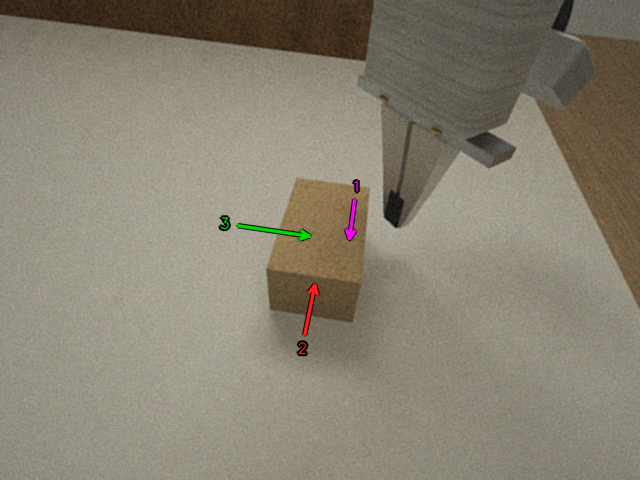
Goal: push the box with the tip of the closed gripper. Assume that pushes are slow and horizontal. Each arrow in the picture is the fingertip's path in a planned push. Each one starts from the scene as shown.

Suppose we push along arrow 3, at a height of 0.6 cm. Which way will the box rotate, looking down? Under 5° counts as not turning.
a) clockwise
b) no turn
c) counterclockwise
a

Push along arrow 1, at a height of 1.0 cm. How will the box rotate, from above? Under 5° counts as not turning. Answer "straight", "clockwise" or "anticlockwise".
clockwise
